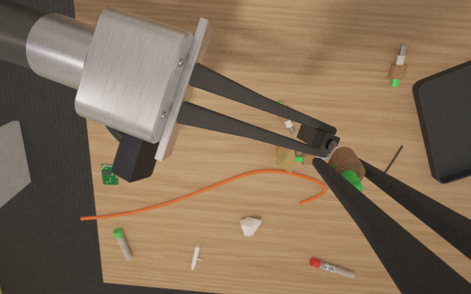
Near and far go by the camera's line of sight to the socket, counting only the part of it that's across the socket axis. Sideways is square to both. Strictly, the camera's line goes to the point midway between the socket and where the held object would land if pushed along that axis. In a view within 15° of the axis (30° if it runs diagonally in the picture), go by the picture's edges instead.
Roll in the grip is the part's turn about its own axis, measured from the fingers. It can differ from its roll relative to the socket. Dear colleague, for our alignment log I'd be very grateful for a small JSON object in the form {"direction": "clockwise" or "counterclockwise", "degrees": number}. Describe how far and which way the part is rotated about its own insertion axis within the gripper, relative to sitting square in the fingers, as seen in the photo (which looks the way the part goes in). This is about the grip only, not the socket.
{"direction": "clockwise", "degrees": 20}
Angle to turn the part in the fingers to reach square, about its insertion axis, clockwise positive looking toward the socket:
-20°
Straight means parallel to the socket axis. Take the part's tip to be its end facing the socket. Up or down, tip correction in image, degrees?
Down 15°
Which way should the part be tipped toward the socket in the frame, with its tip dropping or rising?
dropping
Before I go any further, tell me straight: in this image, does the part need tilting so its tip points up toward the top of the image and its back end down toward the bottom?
No
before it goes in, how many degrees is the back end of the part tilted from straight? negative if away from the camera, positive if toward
+9°
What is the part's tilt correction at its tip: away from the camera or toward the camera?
The tip needs 9° toward the camera.
